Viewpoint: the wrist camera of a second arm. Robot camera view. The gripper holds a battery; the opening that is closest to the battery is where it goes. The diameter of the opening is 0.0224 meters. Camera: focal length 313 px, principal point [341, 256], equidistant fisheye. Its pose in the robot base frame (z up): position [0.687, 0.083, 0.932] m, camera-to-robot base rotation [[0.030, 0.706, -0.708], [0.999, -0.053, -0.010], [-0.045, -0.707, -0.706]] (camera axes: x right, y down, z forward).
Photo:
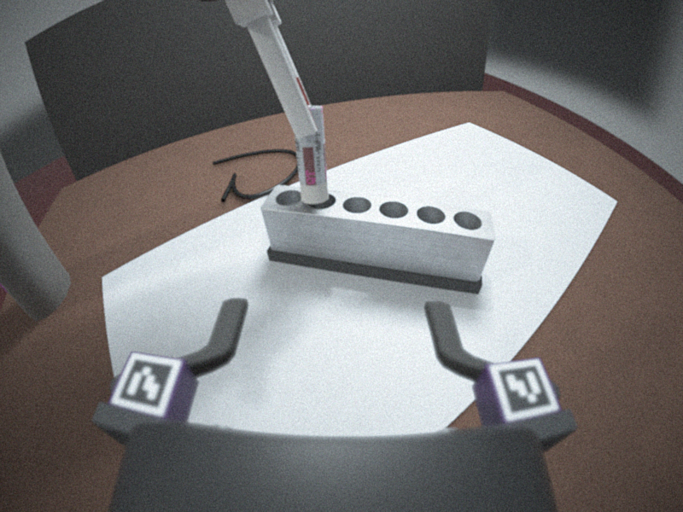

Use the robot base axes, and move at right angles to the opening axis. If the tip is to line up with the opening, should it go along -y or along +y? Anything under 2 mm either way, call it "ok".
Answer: +y
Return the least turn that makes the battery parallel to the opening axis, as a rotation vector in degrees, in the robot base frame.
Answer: [0, 11, 0]
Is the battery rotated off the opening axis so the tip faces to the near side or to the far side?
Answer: near side
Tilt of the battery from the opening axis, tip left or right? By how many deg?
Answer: 1° left
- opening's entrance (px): [321, 200]
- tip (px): [315, 198]
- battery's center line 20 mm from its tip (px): [312, 174]
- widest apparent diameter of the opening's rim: 29 px
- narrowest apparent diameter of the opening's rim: 16 px
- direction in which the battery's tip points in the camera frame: [0.05, 0.83, 0.56]
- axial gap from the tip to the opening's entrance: 2.0 mm
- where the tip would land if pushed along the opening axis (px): [315, 200]
